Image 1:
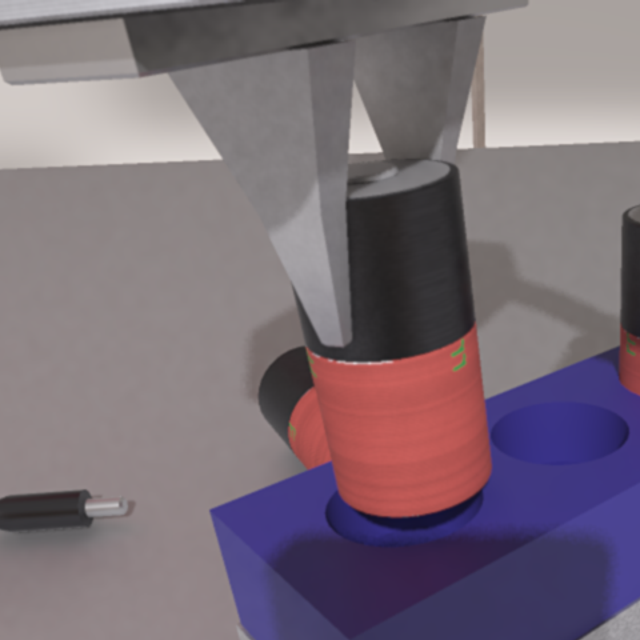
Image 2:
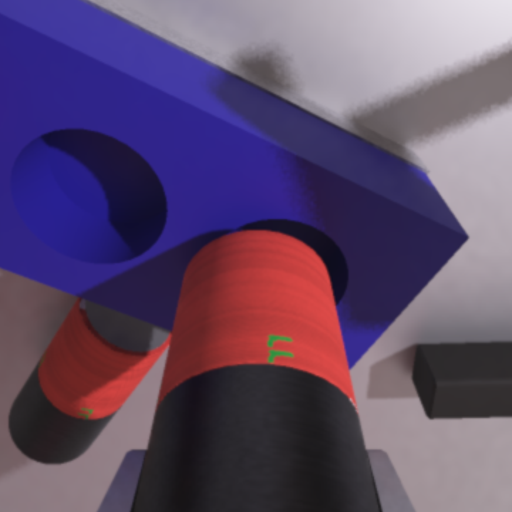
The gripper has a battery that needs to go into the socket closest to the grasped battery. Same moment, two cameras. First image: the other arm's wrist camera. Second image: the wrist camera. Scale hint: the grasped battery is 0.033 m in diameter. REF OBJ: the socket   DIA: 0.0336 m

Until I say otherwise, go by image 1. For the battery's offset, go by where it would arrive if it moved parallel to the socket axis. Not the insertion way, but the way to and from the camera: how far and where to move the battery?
3.5 mm closer to the camera

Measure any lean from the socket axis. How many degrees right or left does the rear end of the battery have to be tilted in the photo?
2° right.

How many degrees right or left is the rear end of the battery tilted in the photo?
2° left.

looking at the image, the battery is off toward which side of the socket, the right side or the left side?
the right side
